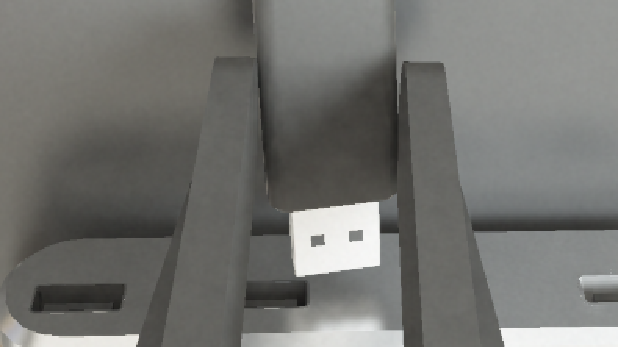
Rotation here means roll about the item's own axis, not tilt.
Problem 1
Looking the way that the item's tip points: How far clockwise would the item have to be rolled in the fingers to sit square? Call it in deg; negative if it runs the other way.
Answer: +9
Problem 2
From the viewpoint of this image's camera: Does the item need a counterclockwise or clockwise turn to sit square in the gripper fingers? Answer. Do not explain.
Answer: clockwise
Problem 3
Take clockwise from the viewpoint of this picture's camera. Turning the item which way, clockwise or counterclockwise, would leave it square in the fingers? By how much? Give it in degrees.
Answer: clockwise, 9°
